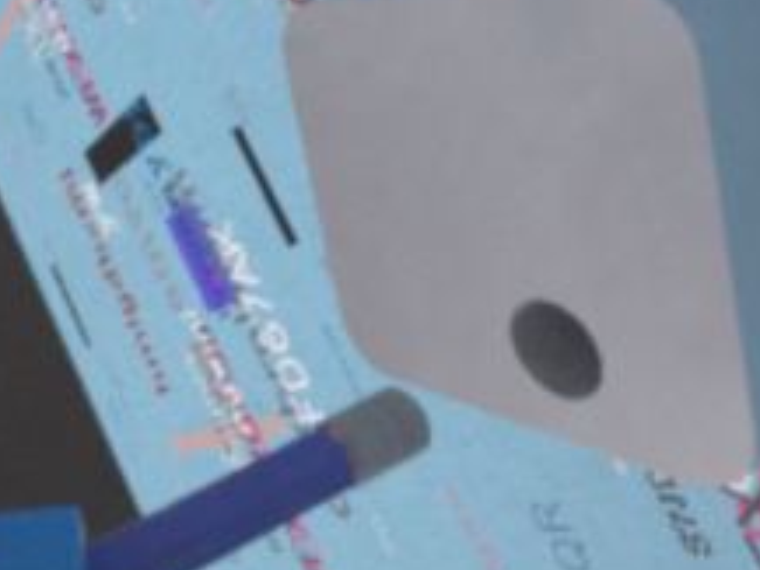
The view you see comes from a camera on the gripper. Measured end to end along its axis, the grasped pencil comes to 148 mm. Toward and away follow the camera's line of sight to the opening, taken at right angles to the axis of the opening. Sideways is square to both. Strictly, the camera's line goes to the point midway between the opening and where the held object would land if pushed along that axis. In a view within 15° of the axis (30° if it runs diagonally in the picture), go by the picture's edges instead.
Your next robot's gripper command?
It's lined up and straight, so push it straight in.
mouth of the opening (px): [554, 349]
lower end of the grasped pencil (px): [408, 416]
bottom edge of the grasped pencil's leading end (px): [425, 442]
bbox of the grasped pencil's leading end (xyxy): [387, 390, 430, 443]
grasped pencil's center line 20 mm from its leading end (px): [304, 472]
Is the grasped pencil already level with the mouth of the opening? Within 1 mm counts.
no
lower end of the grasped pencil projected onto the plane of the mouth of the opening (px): [553, 339]
